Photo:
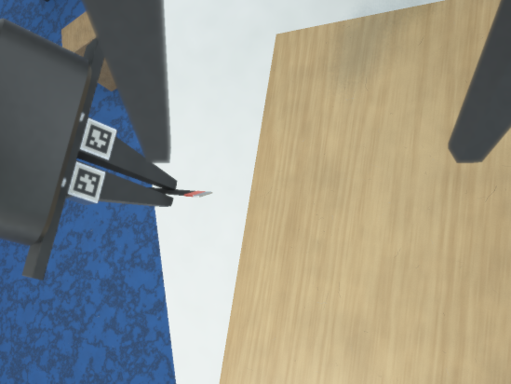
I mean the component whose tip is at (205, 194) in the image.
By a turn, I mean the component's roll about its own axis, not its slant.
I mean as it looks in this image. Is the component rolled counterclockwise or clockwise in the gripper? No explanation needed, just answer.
Counterclockwise

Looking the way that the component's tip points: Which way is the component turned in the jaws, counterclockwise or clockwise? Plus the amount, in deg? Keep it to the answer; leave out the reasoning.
Clockwise, 27°

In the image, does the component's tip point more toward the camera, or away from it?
Toward

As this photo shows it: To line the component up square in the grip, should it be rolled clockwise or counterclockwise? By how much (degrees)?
Clockwise, 27°
